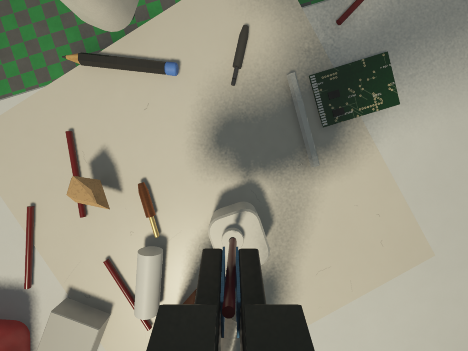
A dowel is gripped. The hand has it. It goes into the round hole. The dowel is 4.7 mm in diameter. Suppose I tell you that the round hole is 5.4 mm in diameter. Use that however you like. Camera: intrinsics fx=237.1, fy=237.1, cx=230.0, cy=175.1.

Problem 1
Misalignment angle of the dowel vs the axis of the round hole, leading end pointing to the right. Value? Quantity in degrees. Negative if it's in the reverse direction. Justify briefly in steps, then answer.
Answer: Leading end at (233,241)
50 mm back along its center line: (230,283)
If it were straight, that would be at (234,283)
The difference has a component of 3.9 px to the left
At about 2.3 px/mm, that's 3.9 / 2.3 = 1.7 mm
Its back end leans asin(1.7 / 50) = 2° that way, so its leading end points to the right
So: 2

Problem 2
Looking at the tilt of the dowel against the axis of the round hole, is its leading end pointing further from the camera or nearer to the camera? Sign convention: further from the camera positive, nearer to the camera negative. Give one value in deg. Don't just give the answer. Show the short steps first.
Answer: If it were straight, the dowel would be seen about 20° from end-on
It's seen about 21° from end-on
Its back end leans 21 - 20 = 1° further from the camera, so its leading end points nearer to the camera
So: -1

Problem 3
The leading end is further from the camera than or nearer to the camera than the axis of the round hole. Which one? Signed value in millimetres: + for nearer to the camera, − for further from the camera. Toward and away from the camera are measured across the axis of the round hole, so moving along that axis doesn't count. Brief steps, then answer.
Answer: Leading end at (233,241), round hole at (232,240)
Gap along the axis ≈ 9.4 mm
Pushed straight in, it lands at (232,236)
Its miss has a component of 4.2 px nearer to the camera
Scale that way ≈ 1.42 px/mm
Offset = 4.2 / 1.42 = 3.0 mm
So: 3.0

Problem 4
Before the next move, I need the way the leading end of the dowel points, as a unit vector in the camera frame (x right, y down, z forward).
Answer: [0.03, -0.09, 1.00]
